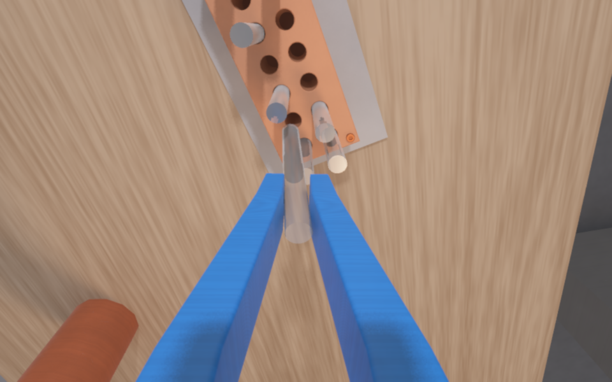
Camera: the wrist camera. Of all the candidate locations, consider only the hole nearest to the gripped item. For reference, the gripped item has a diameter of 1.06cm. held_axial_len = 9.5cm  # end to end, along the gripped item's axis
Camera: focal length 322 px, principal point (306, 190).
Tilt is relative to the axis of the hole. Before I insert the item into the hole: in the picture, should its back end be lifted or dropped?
Lifted

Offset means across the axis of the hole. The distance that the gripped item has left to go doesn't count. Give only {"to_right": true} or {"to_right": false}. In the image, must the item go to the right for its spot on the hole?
{"to_right": true}

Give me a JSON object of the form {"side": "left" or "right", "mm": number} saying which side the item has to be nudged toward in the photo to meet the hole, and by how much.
{"side": "right", "mm": 1}

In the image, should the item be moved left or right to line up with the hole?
Right

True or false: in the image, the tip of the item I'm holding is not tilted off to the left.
False

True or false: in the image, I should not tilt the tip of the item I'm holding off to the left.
True

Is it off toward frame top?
No

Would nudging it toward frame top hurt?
No
